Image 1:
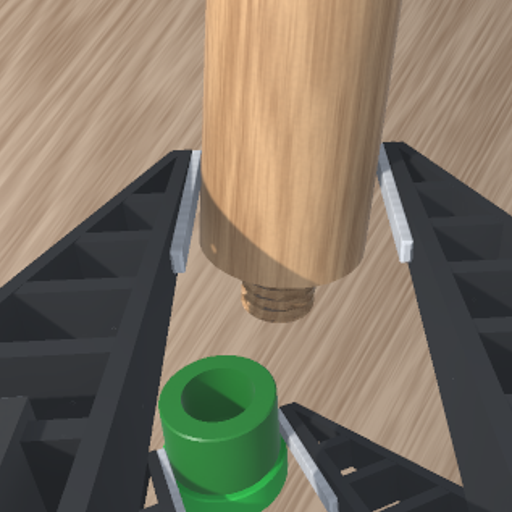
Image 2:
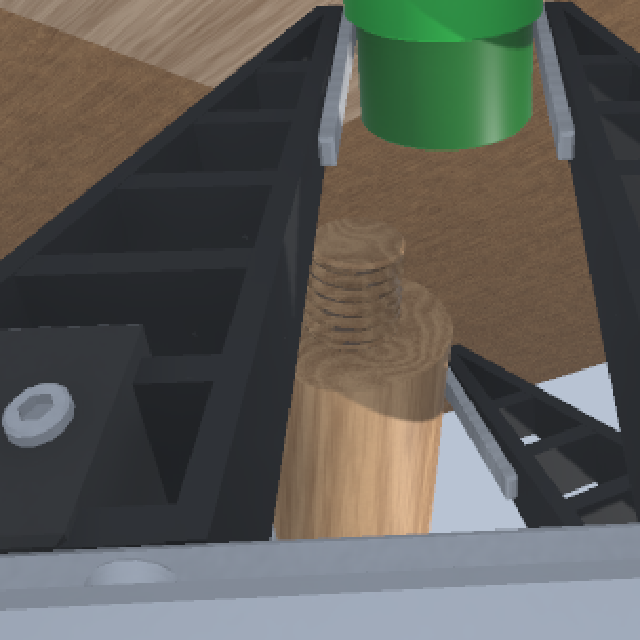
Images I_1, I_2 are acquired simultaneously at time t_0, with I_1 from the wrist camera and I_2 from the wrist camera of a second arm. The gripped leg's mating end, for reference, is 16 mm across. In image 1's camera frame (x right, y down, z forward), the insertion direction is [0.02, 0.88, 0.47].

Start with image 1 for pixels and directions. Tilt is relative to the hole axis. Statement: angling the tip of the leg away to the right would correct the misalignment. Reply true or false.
true

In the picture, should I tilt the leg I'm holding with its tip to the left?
No
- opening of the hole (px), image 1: (218, 393)

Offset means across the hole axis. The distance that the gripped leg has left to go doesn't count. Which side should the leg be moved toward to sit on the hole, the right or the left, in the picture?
left

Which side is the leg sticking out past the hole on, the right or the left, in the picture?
right
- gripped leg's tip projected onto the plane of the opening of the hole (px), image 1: (281, 377)
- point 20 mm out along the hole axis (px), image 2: (449, 224)

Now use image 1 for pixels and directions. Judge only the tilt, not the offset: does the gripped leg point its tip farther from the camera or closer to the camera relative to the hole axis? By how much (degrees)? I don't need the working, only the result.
farther, 1°
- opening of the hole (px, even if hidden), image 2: (446, 112)
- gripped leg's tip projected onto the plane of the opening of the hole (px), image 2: (349, 118)
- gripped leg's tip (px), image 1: (277, 301)
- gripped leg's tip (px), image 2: (357, 239)
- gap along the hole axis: 22 mm
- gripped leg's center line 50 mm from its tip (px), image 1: (297, 76)

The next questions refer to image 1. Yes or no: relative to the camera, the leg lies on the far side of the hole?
Yes

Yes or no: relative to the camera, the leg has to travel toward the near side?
Yes
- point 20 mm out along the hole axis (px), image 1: (209, 322)
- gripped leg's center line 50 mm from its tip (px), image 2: (342, 487)

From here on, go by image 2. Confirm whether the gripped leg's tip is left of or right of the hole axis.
left

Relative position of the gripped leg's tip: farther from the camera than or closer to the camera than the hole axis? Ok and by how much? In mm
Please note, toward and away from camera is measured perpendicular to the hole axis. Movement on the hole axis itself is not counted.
0 mm
